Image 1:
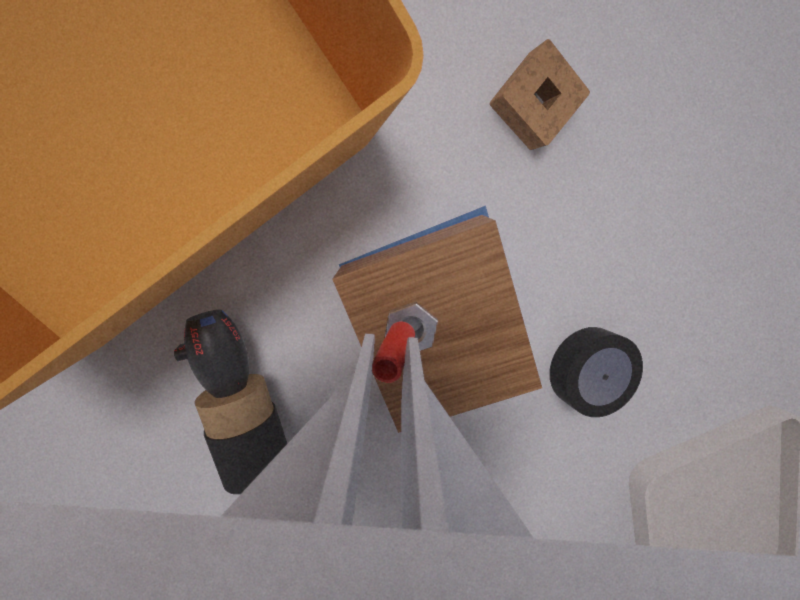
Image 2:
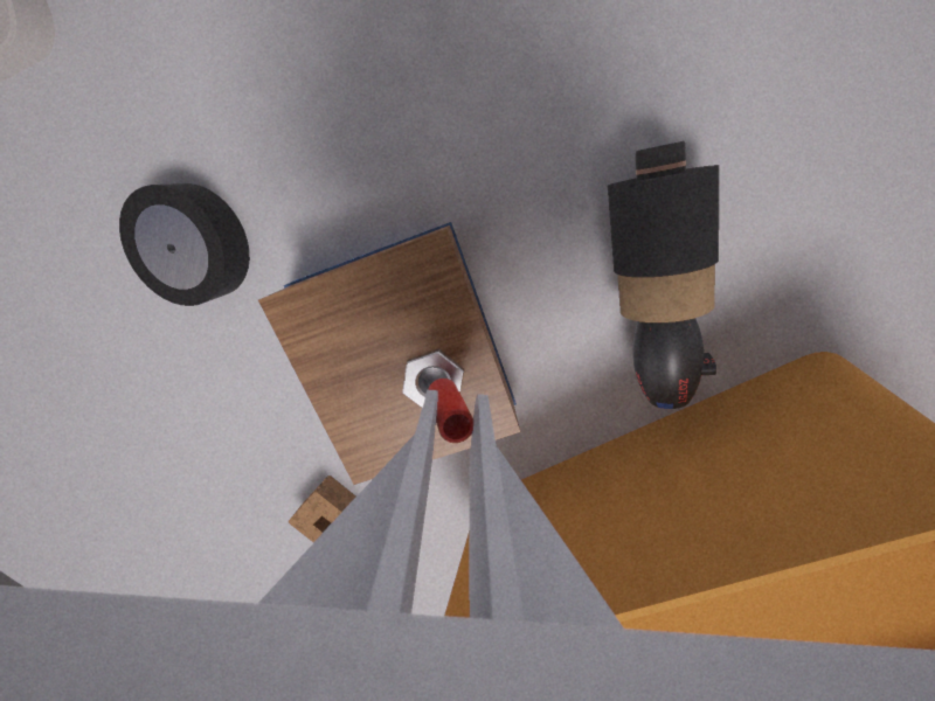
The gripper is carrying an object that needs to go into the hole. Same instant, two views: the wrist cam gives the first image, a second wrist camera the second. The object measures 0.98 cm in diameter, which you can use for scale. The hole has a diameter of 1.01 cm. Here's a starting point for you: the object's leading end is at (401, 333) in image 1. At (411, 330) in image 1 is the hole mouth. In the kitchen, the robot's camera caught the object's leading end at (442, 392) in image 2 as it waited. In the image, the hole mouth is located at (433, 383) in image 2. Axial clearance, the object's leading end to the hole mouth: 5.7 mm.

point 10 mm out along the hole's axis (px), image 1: (411, 340)
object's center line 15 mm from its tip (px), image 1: (393, 352)
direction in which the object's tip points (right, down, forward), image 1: [0.19, -0.35, 0.92]
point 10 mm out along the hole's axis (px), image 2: (430, 395)
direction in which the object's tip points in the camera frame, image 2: [-0.19, -0.26, 0.95]
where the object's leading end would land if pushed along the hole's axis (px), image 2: (443, 386)
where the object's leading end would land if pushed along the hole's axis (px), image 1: (401, 328)

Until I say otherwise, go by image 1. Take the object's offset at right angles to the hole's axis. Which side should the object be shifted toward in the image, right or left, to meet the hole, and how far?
Right, 3.5 mm

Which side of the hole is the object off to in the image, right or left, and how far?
Left, 3.5 mm

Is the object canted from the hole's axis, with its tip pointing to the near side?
yes

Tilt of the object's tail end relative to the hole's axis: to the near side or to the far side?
far side

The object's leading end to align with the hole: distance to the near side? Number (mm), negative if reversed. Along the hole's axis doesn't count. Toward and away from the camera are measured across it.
-1.3

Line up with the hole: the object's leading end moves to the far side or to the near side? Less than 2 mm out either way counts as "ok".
ok

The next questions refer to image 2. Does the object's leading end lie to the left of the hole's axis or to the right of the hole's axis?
right

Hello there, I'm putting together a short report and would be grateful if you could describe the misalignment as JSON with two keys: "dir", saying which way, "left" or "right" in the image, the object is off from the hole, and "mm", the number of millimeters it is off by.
{"dir": "right", "mm": 3.7}
